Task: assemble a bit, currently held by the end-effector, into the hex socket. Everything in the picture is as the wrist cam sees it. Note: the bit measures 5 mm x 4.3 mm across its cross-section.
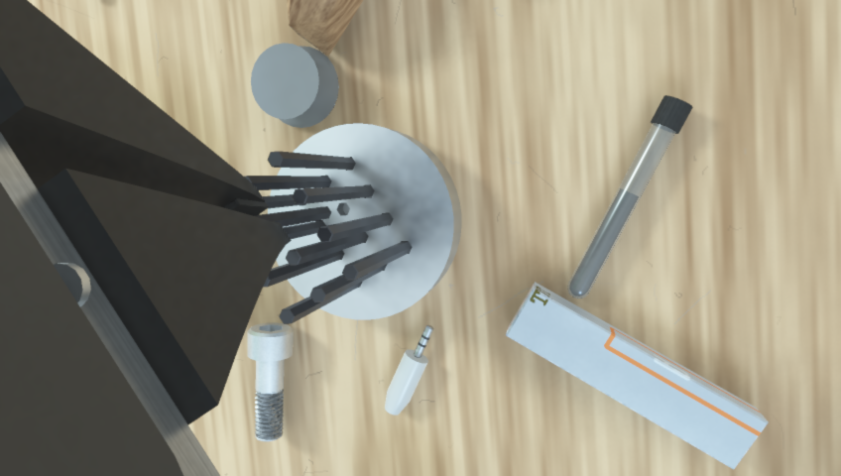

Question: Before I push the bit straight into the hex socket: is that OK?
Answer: Yes. It's lined up and straight, so push it straight in.
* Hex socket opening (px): [343, 209]
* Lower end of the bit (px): [325, 212]
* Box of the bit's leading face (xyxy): [319, 206, 331, 218]
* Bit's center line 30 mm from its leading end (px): [285, 218]
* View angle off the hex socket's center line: 21.9°
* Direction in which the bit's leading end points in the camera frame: [0.23, -0.11, 0.97]
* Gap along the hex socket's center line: 17 mm
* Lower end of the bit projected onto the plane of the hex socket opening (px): [343, 209]
